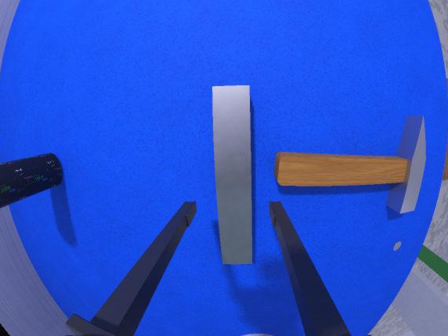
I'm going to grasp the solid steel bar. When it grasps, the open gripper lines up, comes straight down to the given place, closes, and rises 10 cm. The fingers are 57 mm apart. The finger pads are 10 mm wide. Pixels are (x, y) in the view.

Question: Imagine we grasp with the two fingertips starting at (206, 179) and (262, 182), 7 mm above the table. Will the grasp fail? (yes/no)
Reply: no
